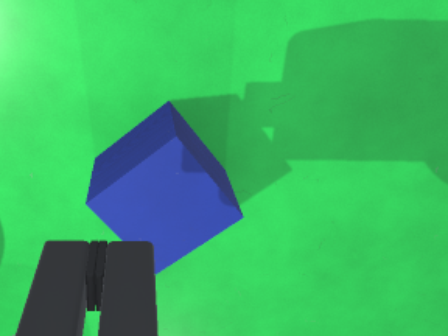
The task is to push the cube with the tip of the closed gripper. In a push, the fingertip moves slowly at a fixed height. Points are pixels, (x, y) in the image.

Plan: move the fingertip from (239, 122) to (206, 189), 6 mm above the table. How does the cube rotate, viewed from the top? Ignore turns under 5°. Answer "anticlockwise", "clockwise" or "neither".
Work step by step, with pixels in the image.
In the image, it goes mostly down.
The center of mass is at (162, 185). Projected to the push's height, it's at (161, 169).
The push's line passes right of the center of mass.
Pushing down, right of the center of mass, turns it clockwise.
Answer: clockwise
